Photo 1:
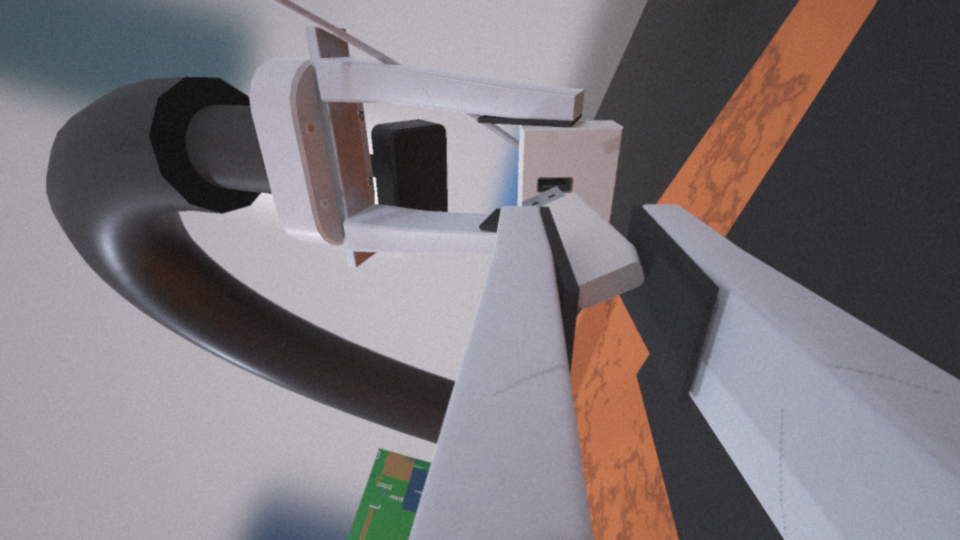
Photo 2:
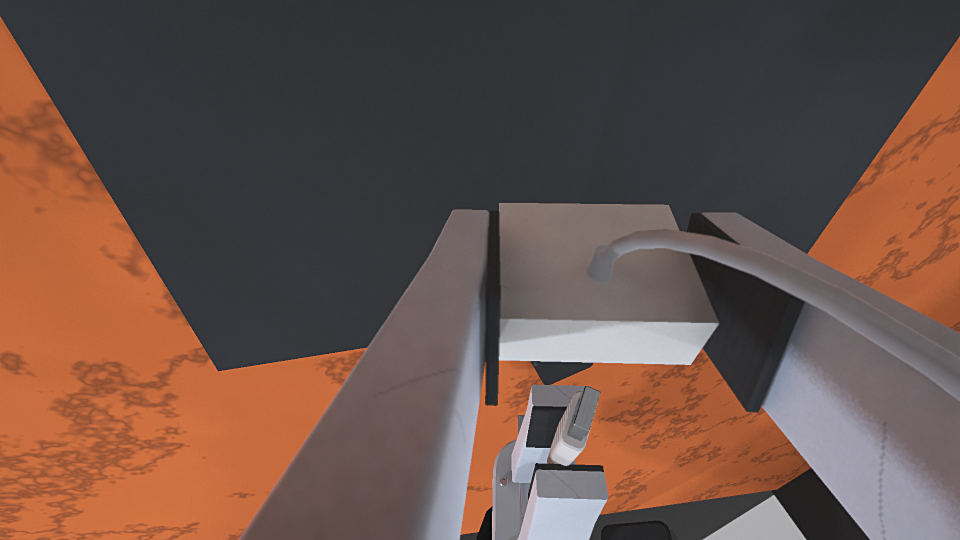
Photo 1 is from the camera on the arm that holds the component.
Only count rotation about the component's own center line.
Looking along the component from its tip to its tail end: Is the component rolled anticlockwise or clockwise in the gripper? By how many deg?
Clockwise, 22°
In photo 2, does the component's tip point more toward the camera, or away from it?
Toward
